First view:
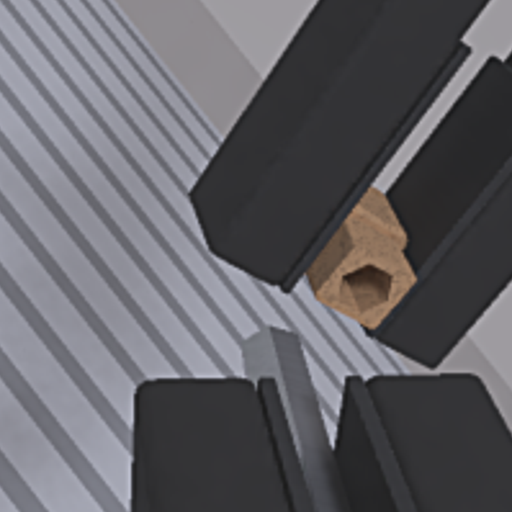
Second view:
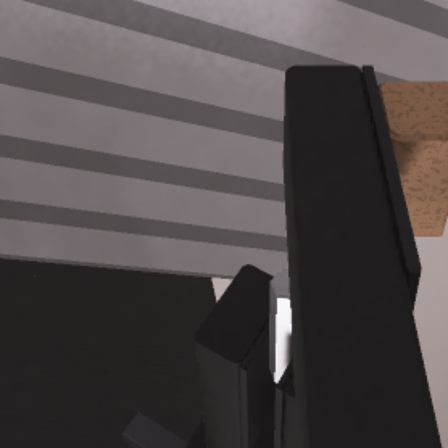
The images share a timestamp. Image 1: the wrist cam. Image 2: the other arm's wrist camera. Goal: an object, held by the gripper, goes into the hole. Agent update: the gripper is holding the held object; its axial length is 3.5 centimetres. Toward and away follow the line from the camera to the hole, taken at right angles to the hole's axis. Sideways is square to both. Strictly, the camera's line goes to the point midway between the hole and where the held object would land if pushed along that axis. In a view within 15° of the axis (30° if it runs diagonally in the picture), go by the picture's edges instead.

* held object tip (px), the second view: (289, 282)
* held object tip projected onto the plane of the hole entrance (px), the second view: (292, 199)
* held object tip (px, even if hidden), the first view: (269, 348)
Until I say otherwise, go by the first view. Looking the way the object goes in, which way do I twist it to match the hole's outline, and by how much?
Clockwise, 9.7°
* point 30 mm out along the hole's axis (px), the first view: (426, 424)
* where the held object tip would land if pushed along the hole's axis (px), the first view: (239, 246)
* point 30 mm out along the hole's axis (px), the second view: (385, 313)
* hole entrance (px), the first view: (365, 288)
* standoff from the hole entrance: 24.3 mm
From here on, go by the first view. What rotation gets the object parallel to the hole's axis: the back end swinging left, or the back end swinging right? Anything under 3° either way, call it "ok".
ok
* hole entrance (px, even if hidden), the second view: (405, 213)
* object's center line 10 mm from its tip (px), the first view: (283, 402)
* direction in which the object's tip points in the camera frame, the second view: [-0.01, -0.76, -0.65]
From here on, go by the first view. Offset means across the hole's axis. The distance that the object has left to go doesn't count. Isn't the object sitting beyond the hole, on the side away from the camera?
No
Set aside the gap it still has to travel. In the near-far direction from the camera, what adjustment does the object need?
Move it farther from the camera.
